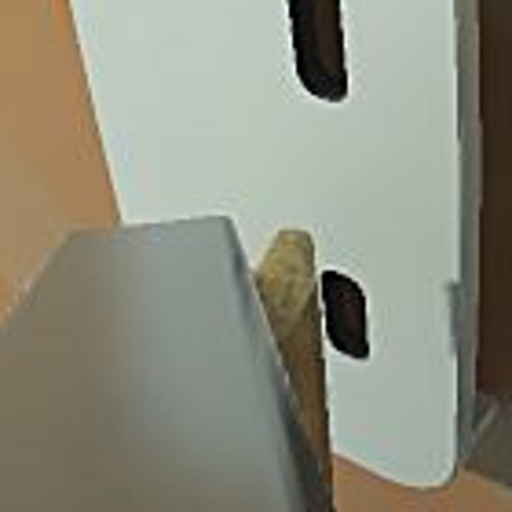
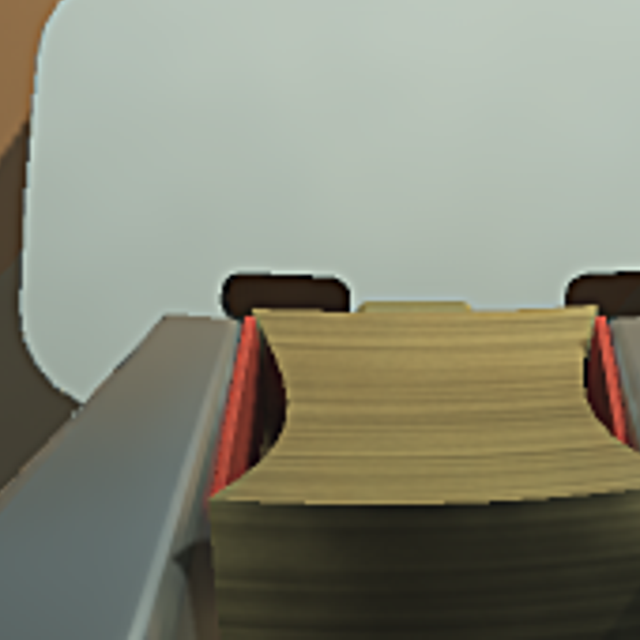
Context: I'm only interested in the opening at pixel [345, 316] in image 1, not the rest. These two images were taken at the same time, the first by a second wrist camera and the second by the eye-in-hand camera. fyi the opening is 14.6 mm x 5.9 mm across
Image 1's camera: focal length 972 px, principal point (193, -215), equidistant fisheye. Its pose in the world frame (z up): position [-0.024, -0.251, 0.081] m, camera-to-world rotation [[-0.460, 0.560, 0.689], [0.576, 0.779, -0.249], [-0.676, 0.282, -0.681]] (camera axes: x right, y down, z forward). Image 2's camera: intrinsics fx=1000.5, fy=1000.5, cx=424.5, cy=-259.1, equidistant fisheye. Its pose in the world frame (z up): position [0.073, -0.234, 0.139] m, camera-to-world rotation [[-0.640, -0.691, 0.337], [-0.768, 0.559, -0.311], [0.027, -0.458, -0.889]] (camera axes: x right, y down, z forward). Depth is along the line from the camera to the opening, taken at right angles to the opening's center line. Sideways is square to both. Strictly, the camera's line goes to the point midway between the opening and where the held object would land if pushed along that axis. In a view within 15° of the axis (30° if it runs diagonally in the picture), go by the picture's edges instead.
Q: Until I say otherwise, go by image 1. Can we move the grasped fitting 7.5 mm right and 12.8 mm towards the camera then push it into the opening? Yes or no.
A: No. That move goes the wrong way. Tilt the grasped fitting's back end 15° left and 13° away from the camera, pivoting on its leading end. Move the grasped fitting 7.5 mm right and 12.8 mm away from the camera. Then push it straight in.
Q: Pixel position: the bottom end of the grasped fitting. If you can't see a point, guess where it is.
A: (298, 271)
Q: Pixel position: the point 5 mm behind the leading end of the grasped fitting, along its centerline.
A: (282, 302)
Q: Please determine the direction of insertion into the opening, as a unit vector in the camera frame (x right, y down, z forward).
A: [0.68, -0.28, 0.68]
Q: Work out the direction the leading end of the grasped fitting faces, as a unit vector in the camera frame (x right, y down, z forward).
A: [0.40, -0.25, 0.88]
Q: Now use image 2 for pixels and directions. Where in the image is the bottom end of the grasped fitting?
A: (413, 316)
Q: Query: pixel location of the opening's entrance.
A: (285, 301)
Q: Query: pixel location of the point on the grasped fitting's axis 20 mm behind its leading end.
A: (427, 405)
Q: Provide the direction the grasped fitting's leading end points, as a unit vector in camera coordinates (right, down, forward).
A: [-0.07, 0.13, 0.99]
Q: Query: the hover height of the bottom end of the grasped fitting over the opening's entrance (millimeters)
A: 7.8
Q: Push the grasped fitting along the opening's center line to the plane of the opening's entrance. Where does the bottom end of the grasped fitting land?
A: (412, 310)
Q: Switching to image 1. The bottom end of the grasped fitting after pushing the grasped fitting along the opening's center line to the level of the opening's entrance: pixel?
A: (341, 230)
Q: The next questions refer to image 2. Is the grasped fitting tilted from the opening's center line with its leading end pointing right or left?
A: left
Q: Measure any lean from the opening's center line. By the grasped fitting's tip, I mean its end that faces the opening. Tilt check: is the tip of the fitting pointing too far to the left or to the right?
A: left
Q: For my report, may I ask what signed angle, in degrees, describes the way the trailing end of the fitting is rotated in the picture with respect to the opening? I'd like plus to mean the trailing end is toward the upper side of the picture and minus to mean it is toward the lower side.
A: -20°
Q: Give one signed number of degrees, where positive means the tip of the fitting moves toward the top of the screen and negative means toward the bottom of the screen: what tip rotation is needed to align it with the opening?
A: -20
